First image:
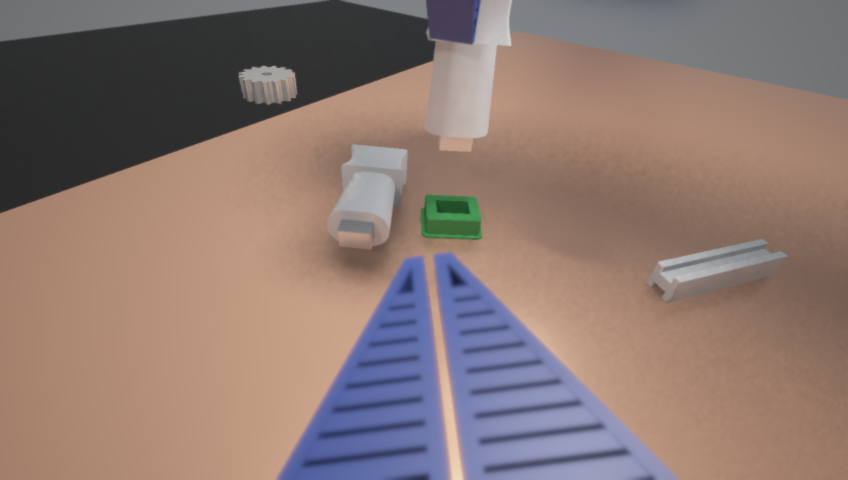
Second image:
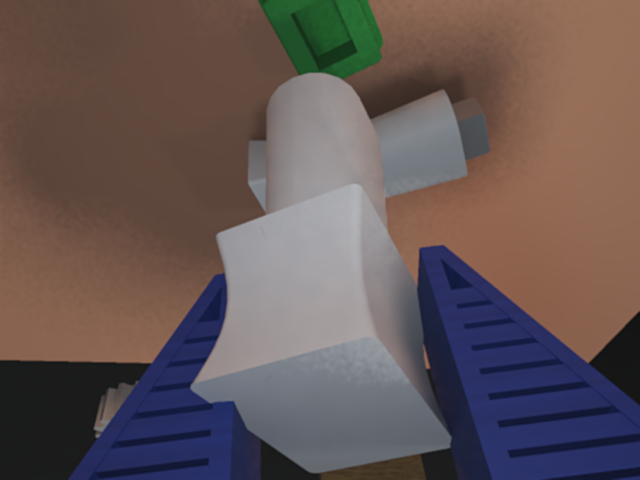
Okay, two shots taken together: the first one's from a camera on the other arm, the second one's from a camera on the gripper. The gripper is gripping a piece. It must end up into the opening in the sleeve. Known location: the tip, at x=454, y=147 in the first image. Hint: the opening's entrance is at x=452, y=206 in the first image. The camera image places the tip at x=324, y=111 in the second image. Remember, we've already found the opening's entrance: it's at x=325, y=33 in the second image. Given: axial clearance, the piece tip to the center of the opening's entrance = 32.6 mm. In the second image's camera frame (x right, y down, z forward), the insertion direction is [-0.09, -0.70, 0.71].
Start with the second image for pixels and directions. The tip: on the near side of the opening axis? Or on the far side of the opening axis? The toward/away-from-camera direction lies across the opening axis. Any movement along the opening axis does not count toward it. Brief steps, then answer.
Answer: The second image: tip at x=324, y=111, opening at x=325, y=33
The first image: tip at x=454, y=147, opening at x=452, y=206
Let g be the gap along the axis, d the offset away from the second image's camera, and s the offset to the right in the second image
s ≈ -3.8 mm
In the second image it looks 16.3 mm out along the axis: 0.4 g + 0.92 d + 0.03 s = 16.3
In the first image it looks 29.4 mm out along the axis: 0.83 g + 0.06 d - 0.56 s = 29.4
Solving: g = 32.6 mm, d = 3.7 mm
Answer: far side
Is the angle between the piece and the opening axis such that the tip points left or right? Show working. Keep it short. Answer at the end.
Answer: Tip at x=324, y=111
50 mm back along its center line: x=331, y=280
If it were straight, that would be at x=351, y=273
The difference has a component of 21.5 px left
At about 6.07 px/mm, that's 21.5 / 6.07 = 3.5 mm
Its tail end leans asin(3.5 / 50) = 4° that way, so its tip points right
Answer: right
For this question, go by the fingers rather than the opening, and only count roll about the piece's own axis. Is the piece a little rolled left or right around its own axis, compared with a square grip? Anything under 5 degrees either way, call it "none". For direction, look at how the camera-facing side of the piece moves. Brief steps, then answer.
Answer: Across its tip, its midline runs from x=306, y=119 to x=342, y=104
Square in the fingers, that would run from x=304, y=113 to x=344, y=110
So it's rolled about 20° left
Answer: left
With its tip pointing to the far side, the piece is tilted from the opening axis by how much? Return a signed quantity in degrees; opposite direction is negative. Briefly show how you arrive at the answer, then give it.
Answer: If it were straight, the piece would be seen about 31° from end-on
It's seen about 33° from end-on
Its tail end leans 33 - 31 = 2° to the far side, so its tip points to the near side
Answer: -2
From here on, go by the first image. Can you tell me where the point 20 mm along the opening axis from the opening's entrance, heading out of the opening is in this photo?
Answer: x=457, y=174
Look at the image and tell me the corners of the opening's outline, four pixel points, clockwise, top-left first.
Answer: x=435, y=200, x=467, y=201, x=470, y=214, x=436, y=212
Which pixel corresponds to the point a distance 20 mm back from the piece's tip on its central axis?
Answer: x=459, y=106
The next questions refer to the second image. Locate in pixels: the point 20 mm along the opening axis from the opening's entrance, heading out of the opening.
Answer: x=332, y=68
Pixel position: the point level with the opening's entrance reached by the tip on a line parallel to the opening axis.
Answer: x=313, y=49
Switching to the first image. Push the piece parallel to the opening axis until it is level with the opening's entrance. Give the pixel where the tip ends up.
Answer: x=447, y=201
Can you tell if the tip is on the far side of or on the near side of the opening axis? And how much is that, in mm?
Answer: far side, 4.2 mm
